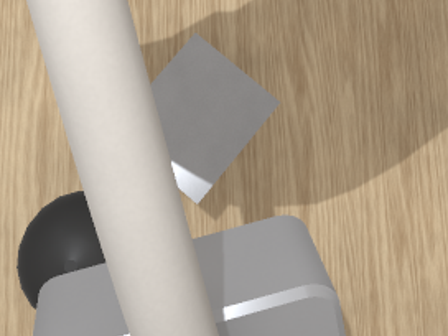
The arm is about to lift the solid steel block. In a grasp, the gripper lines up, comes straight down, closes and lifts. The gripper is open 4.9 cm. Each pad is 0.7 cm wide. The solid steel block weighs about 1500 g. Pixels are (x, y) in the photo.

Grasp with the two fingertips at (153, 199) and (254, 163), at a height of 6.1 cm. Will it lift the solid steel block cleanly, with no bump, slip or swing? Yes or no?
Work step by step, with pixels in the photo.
Way in: clear.
Between the pads: nothing. They close 0.3 cm short of it.
Answer: No
